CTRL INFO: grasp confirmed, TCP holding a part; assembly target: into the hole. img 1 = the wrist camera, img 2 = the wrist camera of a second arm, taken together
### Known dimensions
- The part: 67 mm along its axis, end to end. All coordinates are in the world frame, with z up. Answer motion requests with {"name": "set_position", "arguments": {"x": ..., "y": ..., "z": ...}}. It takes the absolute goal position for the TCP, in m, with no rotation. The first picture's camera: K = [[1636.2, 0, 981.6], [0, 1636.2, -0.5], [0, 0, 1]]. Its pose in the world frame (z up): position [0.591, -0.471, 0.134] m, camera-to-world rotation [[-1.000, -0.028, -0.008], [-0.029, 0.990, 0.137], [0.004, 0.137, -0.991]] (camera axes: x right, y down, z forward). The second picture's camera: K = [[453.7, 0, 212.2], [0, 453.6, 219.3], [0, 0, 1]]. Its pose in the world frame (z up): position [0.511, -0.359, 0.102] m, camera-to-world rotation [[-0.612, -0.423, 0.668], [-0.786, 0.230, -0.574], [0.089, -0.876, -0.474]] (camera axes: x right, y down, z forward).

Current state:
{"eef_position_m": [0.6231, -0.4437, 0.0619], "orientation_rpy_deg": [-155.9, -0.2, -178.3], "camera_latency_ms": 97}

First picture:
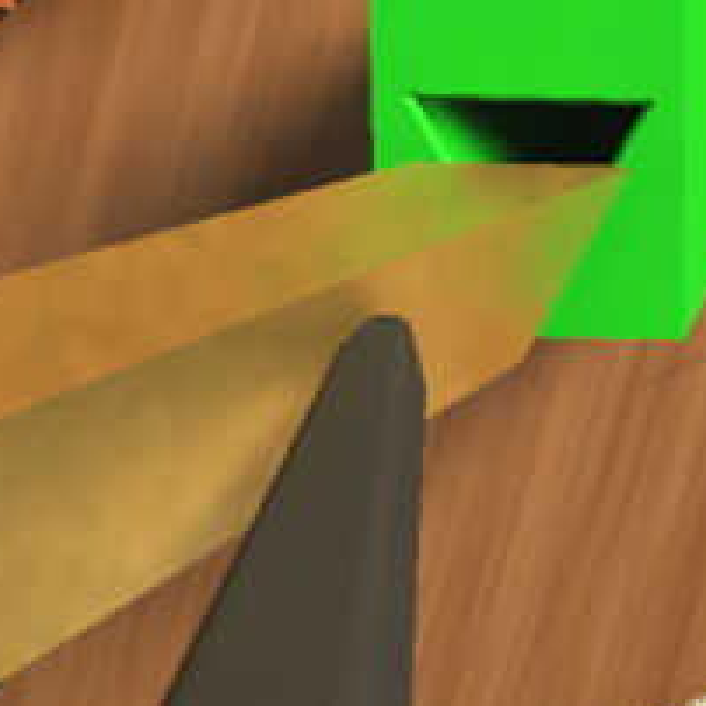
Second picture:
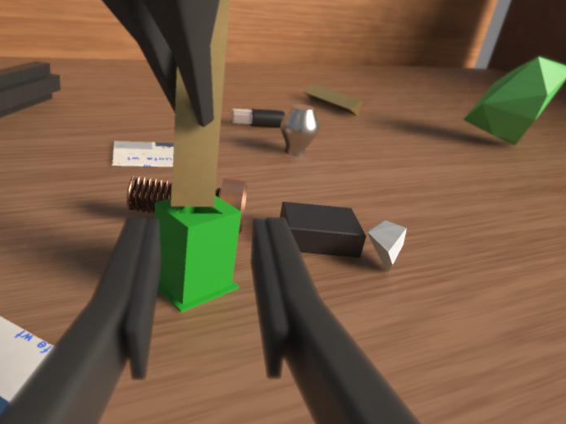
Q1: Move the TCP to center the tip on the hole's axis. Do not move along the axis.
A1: {"name": "set_position", "arguments": {"x": 0.6233, "y": -0.4470, "z": 0.0619}}
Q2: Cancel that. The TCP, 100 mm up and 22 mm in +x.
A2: {"name": "set_position", "arguments": {"x": 0.6451, "y": -0.4437, "z": 0.1619}}
